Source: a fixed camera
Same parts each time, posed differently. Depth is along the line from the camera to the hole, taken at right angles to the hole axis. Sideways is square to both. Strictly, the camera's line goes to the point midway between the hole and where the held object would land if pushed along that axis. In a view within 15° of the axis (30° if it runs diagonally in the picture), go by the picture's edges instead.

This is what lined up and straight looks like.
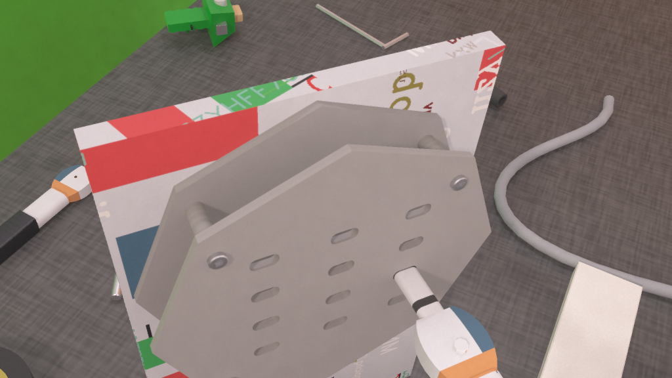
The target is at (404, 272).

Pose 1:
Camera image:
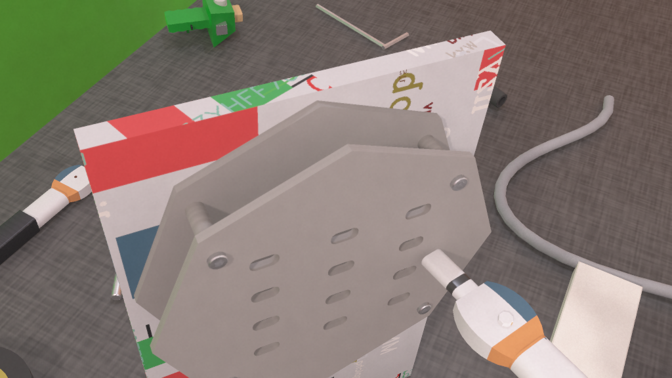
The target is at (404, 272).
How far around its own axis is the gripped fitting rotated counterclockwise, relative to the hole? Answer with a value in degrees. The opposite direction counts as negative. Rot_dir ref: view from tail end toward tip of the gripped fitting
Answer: +0.3
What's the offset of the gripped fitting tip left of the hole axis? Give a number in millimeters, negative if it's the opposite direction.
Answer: -9.0
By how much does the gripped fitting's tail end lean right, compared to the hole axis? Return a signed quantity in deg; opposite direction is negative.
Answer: +9.6
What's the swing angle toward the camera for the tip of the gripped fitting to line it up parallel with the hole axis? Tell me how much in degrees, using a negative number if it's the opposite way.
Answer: -4.7
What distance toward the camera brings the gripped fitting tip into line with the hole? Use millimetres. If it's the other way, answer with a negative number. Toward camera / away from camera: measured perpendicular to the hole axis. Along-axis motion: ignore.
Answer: -1.0
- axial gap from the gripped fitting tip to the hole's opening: 0.8 mm

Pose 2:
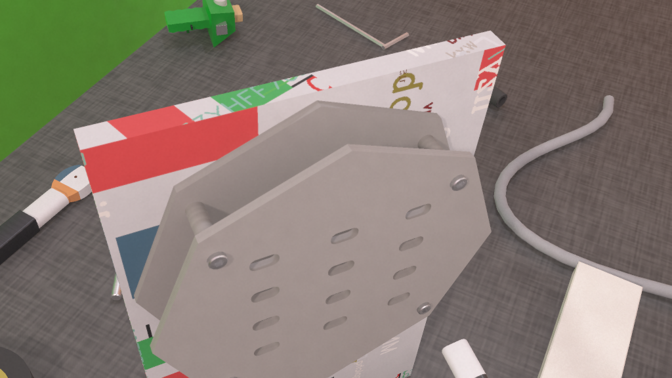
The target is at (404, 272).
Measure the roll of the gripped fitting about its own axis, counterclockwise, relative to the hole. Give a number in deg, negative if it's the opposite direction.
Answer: +14.8
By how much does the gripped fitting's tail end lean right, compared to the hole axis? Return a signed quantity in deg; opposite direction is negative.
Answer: -4.4
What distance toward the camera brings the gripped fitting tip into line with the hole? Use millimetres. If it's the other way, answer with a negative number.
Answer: -2.8
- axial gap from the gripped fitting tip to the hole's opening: 27.8 mm

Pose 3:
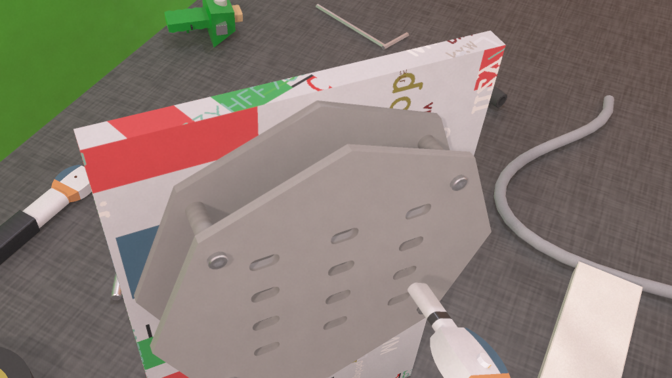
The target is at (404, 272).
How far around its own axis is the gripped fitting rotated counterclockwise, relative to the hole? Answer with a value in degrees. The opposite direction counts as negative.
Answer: -33.9
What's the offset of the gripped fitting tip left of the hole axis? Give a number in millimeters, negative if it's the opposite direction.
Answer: -0.7
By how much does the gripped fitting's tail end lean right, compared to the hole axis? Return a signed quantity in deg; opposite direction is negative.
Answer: +1.3
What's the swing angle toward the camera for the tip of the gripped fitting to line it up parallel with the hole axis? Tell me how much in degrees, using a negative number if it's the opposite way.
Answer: +0.7
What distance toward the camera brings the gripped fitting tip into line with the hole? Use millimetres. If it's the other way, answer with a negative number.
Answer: -1.7
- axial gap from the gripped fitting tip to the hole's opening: 7.0 mm

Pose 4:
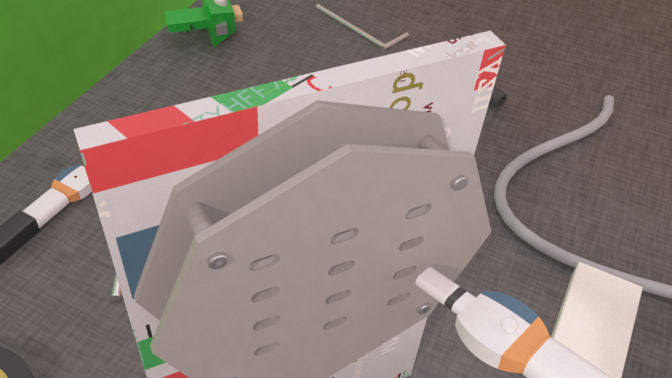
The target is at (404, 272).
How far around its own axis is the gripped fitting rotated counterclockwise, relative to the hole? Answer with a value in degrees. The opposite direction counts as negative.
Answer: +0.8
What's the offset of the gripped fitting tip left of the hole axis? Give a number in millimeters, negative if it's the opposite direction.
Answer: -4.1
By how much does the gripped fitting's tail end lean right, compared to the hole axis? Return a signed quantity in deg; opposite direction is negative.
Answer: +19.8
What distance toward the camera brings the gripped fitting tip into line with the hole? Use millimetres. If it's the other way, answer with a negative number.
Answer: -0.1
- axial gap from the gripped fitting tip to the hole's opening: 4.1 mm

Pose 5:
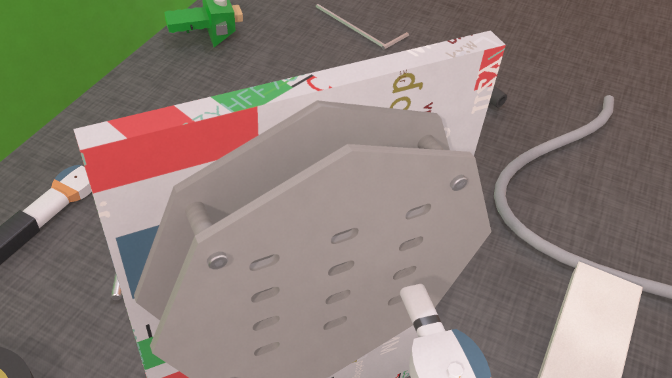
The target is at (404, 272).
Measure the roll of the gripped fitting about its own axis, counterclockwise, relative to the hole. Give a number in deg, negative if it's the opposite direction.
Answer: +0.2
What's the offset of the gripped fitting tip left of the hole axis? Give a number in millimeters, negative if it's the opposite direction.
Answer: +0.9
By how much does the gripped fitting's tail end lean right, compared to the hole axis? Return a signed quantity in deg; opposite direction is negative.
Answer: -7.6
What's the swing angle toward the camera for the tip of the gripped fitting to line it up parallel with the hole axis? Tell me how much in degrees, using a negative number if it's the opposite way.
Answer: +5.0
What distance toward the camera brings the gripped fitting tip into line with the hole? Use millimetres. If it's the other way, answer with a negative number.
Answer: -3.2
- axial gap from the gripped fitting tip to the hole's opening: 7.4 mm

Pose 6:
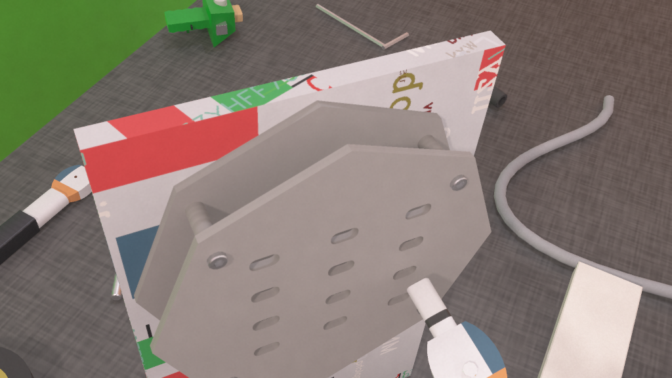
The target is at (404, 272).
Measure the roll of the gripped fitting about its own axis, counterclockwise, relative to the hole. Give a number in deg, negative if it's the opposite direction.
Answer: +19.5
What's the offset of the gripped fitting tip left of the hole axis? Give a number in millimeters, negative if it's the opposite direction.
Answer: -1.3
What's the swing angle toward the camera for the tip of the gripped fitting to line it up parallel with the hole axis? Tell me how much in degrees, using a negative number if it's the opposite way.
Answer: -9.6
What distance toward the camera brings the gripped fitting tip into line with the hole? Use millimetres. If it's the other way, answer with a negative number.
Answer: +2.1
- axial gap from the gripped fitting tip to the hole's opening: 4.3 mm

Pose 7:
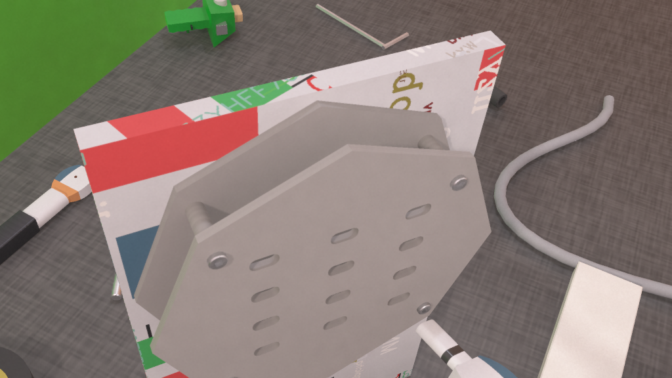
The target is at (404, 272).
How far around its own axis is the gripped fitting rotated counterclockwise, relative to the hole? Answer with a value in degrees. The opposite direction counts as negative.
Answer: -22.8
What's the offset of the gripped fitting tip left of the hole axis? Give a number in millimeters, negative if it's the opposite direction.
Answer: +3.6
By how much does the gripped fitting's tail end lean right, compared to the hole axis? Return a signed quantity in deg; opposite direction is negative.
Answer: +11.3
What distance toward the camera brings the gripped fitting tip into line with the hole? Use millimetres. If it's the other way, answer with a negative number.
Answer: +8.5
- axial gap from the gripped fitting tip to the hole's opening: 13.5 mm
